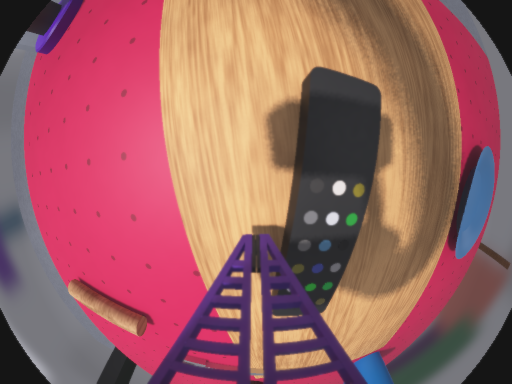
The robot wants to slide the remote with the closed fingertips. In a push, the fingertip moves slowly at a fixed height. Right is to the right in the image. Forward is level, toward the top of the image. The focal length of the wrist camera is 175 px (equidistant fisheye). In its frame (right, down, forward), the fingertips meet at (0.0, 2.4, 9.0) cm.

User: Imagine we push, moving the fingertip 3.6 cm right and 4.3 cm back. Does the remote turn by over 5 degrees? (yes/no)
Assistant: yes

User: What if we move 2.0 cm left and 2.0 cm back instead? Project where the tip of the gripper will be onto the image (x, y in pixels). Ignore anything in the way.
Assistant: (221, 265)

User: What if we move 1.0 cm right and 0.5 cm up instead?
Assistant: (276, 242)
